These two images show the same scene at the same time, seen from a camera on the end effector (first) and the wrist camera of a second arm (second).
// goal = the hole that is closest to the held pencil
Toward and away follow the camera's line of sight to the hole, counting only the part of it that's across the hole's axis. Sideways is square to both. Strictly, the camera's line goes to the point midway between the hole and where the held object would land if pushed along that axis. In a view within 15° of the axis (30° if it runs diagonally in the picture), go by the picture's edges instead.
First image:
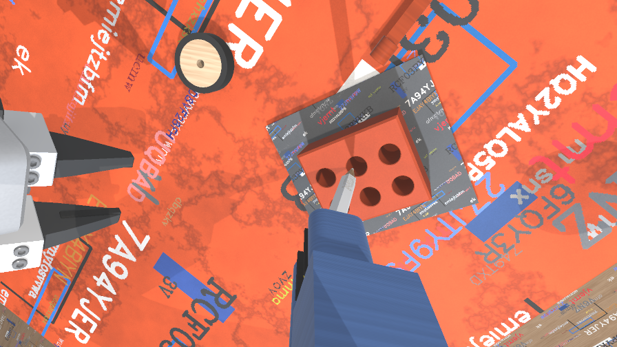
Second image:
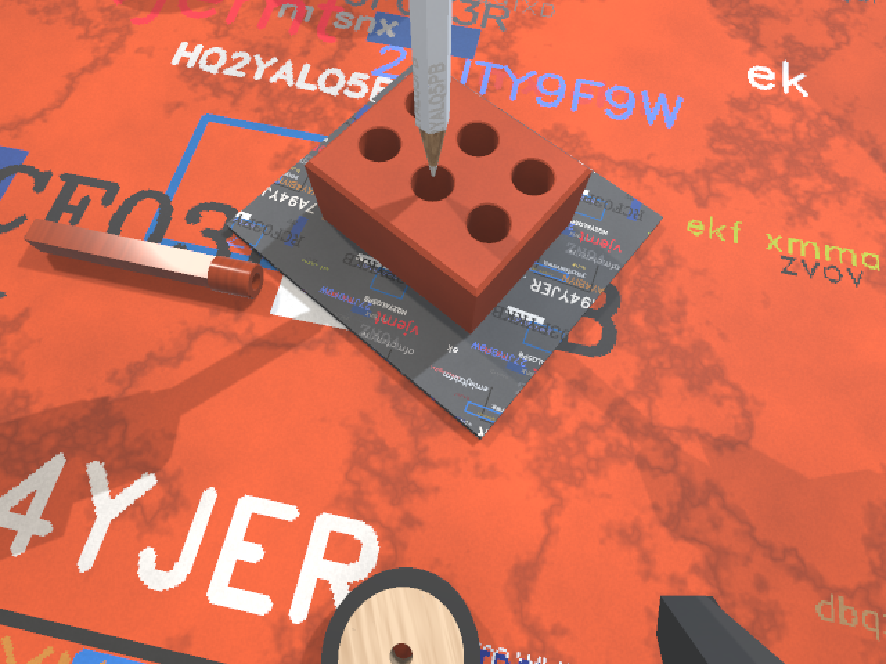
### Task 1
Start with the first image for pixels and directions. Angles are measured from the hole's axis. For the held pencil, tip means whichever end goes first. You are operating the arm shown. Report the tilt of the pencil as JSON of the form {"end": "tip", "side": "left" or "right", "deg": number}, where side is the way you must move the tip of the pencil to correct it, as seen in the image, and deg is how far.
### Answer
{"end": "tip", "side": "right", "deg": 2}
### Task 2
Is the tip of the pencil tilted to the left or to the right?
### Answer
The tip is tilted to the left.
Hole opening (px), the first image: [356, 166]
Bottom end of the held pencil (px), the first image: [352, 168]
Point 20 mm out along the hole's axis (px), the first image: [351, 177]
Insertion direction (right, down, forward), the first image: [0.26, -0.33, 0.91]
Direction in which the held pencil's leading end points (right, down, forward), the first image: [0.22, -0.35, 0.91]
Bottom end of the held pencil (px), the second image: [433, 175]
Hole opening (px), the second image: [432, 182]
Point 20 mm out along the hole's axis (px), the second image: [431, 135]
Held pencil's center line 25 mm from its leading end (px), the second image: [432, 107]
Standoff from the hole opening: 5 mm
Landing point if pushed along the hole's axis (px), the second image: [433, 186]
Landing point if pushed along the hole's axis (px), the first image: [353, 165]
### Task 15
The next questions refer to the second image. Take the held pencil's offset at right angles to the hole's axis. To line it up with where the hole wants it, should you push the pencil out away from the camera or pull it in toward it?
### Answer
Push out
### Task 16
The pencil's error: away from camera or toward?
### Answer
Toward the camera.
